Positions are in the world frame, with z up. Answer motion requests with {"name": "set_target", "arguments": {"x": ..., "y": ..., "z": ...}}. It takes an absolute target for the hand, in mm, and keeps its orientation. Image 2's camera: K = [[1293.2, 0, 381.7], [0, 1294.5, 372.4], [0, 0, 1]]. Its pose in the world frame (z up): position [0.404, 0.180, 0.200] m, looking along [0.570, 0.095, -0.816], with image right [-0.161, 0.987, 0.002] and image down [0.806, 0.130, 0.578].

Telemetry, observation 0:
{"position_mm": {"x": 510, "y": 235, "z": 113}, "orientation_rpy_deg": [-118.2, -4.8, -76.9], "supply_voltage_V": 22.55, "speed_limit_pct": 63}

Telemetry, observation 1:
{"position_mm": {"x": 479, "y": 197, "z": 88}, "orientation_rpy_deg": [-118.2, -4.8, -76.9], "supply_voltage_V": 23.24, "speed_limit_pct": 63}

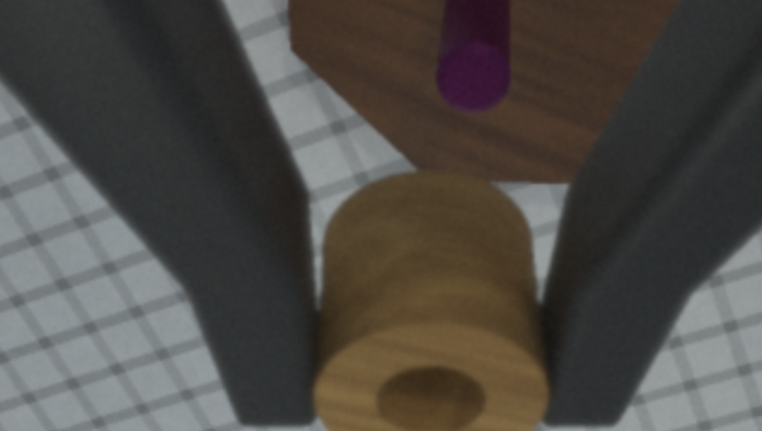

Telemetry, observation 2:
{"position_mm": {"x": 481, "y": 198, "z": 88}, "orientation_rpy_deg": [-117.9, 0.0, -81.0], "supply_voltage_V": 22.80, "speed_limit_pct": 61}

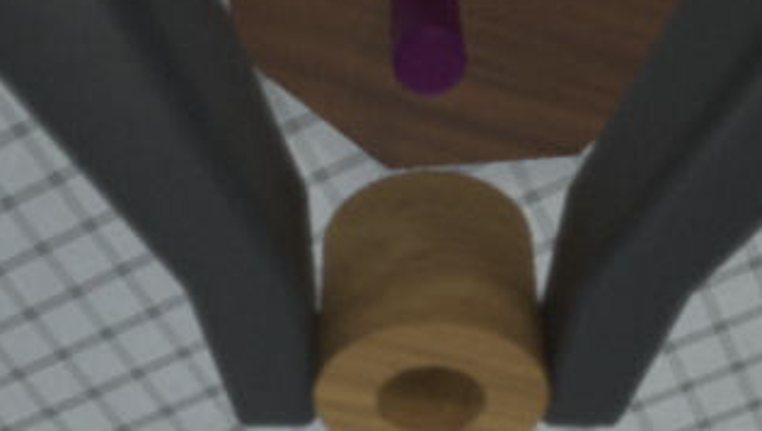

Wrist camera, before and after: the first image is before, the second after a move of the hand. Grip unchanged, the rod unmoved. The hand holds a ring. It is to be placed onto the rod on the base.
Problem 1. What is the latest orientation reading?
[-117.9, 0.0, -81.0]
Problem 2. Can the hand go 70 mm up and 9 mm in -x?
{"name": "set_target", "arguments": {"x": 472, "y": 198, "z": 158}}
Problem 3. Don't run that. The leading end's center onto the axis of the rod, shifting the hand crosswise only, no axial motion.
{"name": "set_target", "arguments": {"x": 479, "y": 199, "z": 88}}
